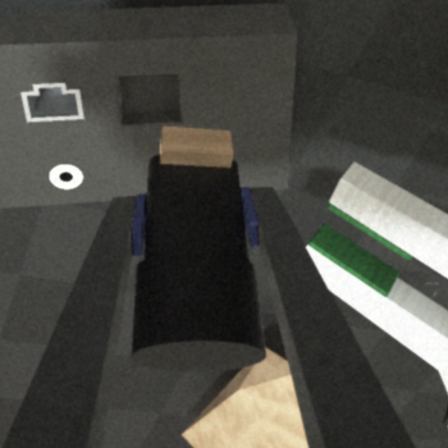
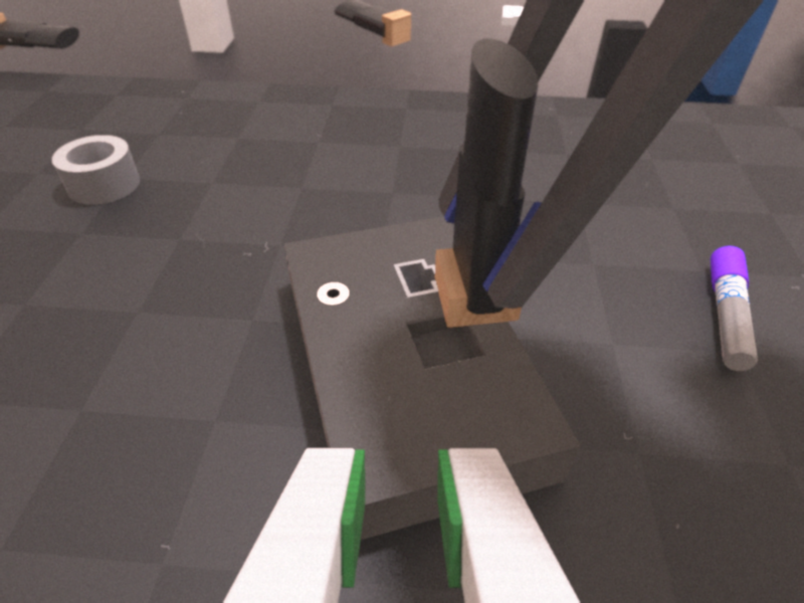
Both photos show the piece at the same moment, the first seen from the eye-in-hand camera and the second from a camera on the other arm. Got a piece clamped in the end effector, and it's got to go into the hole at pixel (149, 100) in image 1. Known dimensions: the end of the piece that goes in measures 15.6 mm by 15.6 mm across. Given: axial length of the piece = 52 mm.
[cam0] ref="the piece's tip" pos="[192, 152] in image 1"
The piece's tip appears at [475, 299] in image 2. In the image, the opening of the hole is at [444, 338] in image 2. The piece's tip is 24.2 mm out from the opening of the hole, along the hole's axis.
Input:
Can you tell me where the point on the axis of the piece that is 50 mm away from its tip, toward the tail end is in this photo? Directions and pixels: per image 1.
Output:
[200, 347]

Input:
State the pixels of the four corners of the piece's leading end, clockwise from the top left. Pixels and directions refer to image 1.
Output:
[164, 126], [228, 130], [218, 177], [157, 174]

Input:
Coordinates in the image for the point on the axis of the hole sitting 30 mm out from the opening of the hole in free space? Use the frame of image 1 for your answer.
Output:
[146, 178]

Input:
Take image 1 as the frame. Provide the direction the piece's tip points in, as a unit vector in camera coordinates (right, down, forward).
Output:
[-0.12, -0.55, 0.83]

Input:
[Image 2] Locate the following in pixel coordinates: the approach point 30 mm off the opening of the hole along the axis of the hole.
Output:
[452, 251]

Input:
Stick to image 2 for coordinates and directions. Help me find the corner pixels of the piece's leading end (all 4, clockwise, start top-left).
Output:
[436, 280], [499, 274], [516, 320], [448, 327]

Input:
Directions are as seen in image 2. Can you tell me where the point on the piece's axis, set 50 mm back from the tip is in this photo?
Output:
[502, 76]

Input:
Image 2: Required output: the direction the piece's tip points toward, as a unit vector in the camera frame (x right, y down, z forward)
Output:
[0.01, 0.70, 0.71]

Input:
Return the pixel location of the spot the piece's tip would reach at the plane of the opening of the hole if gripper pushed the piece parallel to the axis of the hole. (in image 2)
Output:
[465, 367]

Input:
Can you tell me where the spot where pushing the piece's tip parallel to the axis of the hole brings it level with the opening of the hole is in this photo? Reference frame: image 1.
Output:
[189, 93]

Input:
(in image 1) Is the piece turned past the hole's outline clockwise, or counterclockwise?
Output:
clockwise

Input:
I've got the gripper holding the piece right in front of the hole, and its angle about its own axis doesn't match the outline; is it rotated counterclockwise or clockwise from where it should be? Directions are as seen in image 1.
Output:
It's rotated 9° clockwise from where it should be.

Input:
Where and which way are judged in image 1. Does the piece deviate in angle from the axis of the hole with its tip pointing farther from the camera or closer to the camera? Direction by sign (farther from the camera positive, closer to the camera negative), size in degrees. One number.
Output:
-1

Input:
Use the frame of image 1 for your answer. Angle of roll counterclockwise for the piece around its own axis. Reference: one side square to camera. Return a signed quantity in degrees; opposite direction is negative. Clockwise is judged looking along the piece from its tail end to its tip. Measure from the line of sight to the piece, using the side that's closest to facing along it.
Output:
-9

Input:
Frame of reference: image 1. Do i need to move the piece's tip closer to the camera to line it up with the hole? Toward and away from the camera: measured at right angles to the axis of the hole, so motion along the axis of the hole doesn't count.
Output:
no

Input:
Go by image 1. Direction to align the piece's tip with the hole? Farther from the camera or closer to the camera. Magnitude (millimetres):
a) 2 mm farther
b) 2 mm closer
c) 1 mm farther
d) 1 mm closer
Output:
a

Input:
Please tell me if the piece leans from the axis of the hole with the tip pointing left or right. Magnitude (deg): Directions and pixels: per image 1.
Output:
0°

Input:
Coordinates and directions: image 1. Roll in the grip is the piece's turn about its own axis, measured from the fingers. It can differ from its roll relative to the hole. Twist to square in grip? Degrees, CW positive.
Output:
-9°

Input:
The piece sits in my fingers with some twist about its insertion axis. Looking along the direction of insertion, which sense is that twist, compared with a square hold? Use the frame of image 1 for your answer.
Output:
Clockwise

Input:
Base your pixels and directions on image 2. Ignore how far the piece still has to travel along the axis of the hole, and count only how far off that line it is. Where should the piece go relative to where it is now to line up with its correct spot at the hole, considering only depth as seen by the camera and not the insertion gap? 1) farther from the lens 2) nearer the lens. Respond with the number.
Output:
1

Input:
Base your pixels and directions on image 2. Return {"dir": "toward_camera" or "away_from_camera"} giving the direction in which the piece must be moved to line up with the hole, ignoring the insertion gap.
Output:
{"dir": "away_from_camera"}
